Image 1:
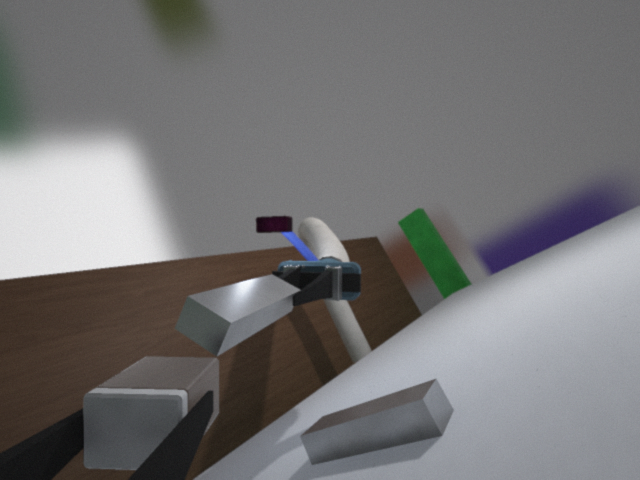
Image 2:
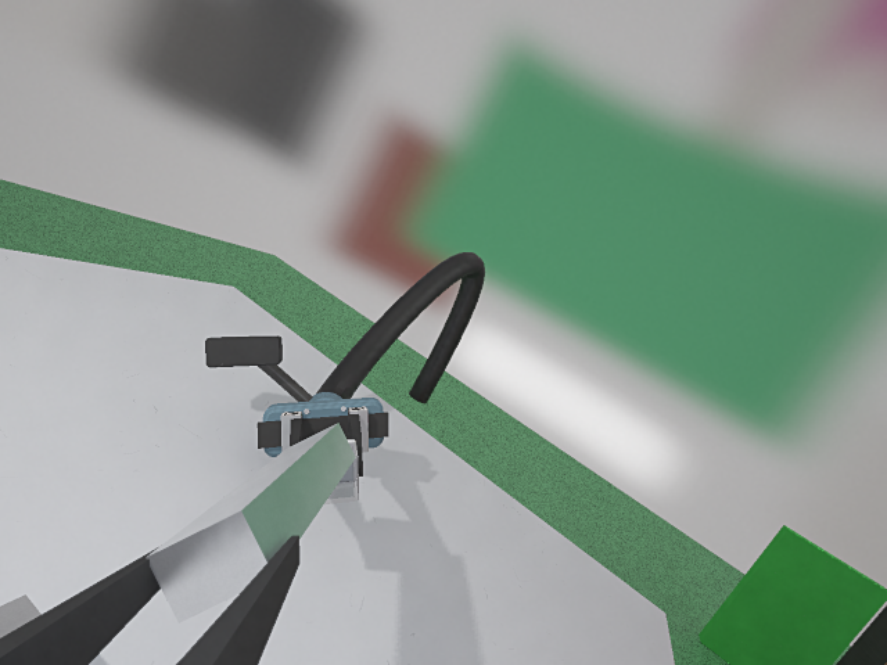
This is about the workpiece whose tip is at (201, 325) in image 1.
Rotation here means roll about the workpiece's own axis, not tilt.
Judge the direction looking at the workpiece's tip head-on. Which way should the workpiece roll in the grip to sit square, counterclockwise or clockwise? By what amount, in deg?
Counterclockwise, 25.2 deg
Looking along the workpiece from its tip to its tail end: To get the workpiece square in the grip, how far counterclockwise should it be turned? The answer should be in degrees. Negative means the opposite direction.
+25.2
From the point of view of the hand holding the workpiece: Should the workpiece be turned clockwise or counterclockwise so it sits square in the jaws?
Clockwise
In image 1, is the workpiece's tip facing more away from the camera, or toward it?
Toward
